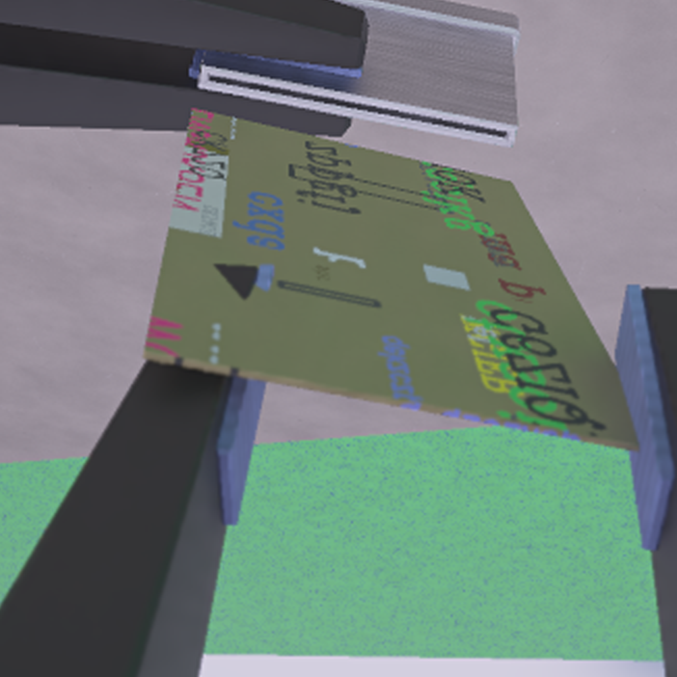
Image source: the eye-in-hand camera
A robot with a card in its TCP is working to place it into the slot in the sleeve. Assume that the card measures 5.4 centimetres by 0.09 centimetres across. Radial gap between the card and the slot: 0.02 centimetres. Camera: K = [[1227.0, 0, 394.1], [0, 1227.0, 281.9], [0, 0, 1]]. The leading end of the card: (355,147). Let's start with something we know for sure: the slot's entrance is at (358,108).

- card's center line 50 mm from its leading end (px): (381,266)
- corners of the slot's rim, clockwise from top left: (214,77), (501,132), (499,138), (213,83)
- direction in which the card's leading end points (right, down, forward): [-0.10, -0.40, 0.91]
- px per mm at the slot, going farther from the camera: 4.9
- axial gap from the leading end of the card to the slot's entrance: 20.4 mm
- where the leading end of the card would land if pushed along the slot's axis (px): (364,86)

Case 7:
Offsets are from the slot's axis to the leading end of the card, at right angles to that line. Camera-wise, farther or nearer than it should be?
Nearer

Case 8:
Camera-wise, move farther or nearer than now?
Farther

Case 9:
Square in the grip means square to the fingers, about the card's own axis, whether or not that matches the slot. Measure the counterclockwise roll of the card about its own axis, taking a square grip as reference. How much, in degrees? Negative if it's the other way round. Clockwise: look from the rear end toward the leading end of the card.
-13

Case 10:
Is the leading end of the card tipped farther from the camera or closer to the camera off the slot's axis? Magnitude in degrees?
farther, 15°

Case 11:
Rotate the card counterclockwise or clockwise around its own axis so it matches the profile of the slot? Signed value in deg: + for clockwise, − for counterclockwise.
-5
